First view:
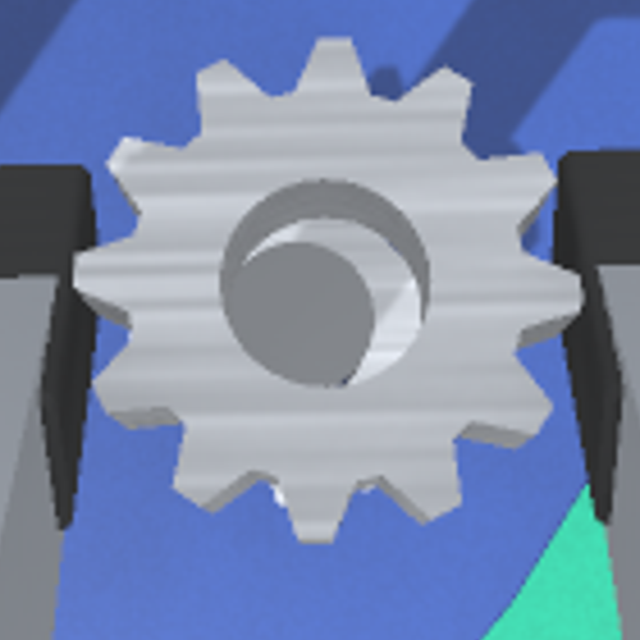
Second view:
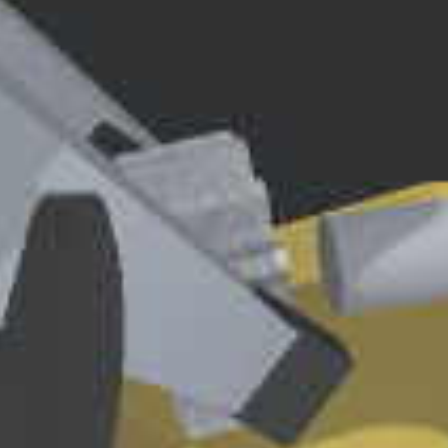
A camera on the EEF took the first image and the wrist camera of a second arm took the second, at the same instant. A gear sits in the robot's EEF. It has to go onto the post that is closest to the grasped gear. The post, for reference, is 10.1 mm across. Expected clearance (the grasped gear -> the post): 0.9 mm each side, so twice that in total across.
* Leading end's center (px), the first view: (325, 311)
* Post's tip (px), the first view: (297, 318)
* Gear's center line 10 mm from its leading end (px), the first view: (324, 286)
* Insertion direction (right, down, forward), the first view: [0.06, 0.11, 0.99]
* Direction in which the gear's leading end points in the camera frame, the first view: [0.08, 0.21, 0.97]
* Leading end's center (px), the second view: (266, 269)
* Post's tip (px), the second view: (329, 265)
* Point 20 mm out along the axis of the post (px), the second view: (129, 296)
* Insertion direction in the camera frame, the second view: [0.94, -0.15, 0.30]
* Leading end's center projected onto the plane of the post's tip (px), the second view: (325, 260)
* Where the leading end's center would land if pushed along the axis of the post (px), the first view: (323, 315)

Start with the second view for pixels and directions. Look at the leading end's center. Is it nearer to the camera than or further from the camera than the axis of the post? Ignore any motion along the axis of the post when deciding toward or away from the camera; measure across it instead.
Further

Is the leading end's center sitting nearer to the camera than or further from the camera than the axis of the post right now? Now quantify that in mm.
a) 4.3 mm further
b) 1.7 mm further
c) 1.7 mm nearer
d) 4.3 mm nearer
b

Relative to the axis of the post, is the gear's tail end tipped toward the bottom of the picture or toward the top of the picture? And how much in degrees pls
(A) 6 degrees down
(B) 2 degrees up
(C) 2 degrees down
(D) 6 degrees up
A

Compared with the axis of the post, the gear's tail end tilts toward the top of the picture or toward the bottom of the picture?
Down

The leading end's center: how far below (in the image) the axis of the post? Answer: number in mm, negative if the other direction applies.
-0.6

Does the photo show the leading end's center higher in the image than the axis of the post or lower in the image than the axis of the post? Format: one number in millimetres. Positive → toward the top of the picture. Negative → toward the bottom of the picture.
+0.6

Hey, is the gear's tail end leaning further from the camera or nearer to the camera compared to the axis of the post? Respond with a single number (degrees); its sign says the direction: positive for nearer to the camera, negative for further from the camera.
-1

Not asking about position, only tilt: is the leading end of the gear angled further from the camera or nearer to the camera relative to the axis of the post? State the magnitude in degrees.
Nearer, 1 degree

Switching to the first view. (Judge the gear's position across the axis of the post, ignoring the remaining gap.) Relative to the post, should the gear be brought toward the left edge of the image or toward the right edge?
It should be brought toward the left edge.

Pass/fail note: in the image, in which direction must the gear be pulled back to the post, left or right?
Left

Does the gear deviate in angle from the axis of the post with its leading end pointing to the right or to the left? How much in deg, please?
Right, 1 degree
